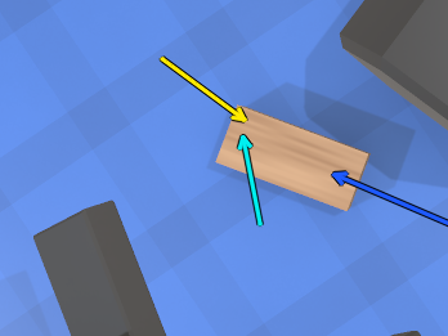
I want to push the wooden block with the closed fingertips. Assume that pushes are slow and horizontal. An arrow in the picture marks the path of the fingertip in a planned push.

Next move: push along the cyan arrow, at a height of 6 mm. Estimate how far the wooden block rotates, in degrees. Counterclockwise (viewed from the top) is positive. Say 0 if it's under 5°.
-32
